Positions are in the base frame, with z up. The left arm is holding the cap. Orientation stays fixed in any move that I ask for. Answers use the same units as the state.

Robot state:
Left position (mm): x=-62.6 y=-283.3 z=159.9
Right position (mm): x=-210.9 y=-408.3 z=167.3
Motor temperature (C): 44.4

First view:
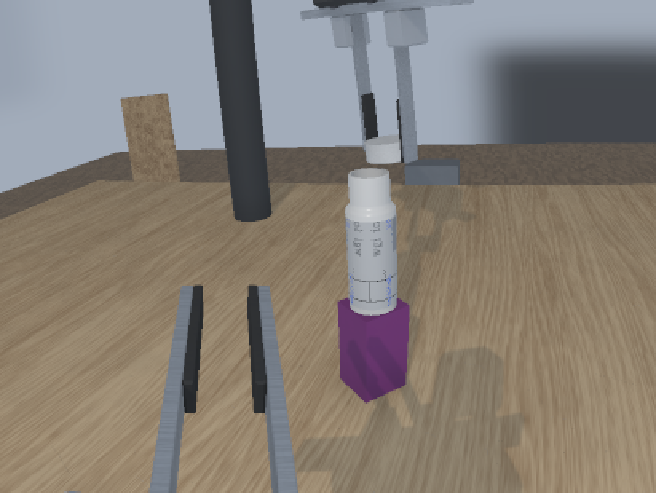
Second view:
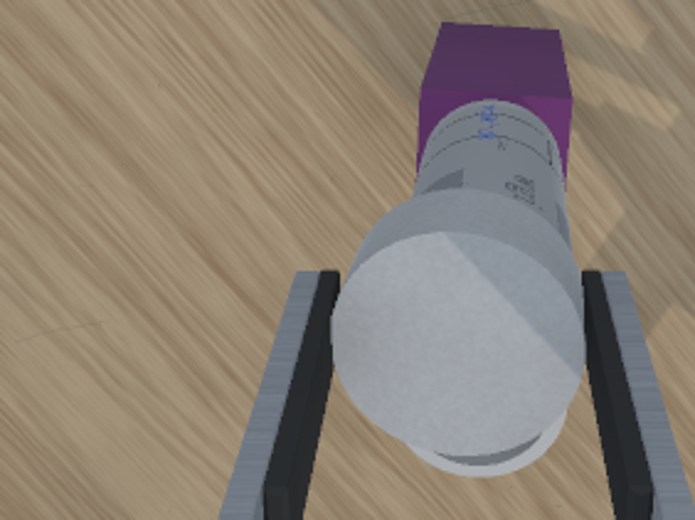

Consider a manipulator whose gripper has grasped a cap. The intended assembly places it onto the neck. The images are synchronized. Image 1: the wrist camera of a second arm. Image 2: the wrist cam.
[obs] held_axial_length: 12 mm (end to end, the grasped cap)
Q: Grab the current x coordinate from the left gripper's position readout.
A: -62.6 mm
